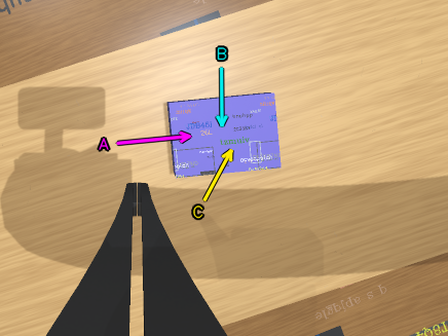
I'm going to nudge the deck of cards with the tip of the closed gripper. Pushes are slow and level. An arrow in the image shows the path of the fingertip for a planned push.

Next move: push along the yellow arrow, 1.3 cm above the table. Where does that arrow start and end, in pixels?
From [204, 199] to [230, 151]

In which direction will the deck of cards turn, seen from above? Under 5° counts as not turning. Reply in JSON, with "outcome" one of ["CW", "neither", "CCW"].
{"outcome": "CCW"}
